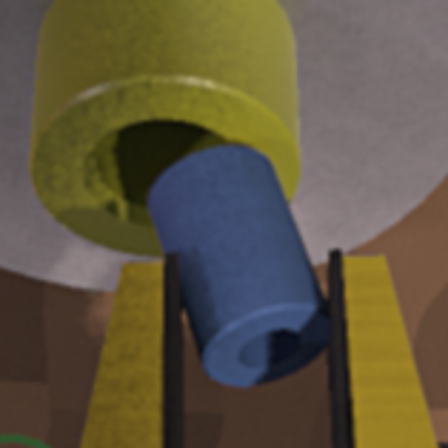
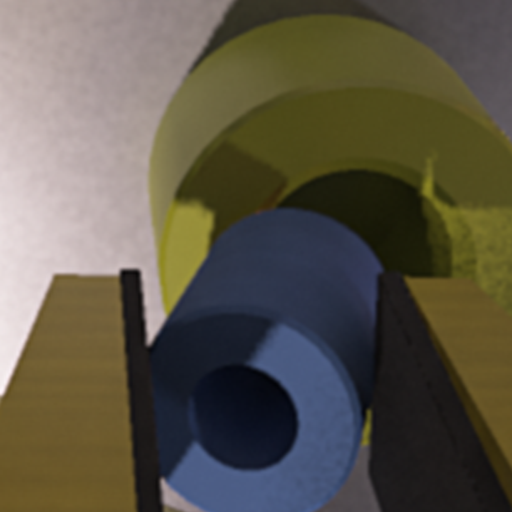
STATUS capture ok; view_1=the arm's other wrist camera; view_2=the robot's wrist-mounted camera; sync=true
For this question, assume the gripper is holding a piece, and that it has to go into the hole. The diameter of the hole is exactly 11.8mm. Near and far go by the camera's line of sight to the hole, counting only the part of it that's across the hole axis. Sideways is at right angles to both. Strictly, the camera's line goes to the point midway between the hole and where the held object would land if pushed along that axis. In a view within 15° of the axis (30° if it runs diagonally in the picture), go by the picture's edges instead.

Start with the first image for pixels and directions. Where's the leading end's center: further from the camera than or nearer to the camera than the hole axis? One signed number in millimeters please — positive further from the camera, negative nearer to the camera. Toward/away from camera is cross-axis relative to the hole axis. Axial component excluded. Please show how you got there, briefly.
The first image: leading end at (212, 189), hole at (165, 175)
The second image: leading end at (293, 302), hole at (356, 269)
Let g be the gap along the axis, d the offset away from the first image's camera, and s the offset to the right in the first image
s ≈ 4.0 mm
In the first image it looks 1.2 mm out along the axis: 0.74 g + 0.67 d - 0.01 s = 1.2
In the second image it looks 0.5 mm out along the axis: 0.43 g - 0.81 d - 0.4 s = 0.5
Solving: g = 2.7 mm, d = -1.2 mm
So: -1.2

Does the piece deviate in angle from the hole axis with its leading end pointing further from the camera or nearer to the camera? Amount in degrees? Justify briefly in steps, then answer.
If it were straight, the piece would be seen about 49° from end-on
It's seen about 54° from end-on
Its tail end leans 54 - 49 = 5° further from the camera, so its leading end points nearer to the camera
So: 5° nearer
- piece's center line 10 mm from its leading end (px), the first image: (246, 282)
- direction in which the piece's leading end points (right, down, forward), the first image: [-0.29, -0.78, 0.55]
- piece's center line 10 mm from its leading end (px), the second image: (265, 366)
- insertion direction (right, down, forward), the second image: [0.05, -0.22, 0.97]
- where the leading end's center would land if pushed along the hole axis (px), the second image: (287, 283)
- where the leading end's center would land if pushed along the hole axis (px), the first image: (211, 166)

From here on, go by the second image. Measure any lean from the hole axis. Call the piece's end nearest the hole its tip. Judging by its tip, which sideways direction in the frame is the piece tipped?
Right

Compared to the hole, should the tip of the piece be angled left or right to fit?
Left.
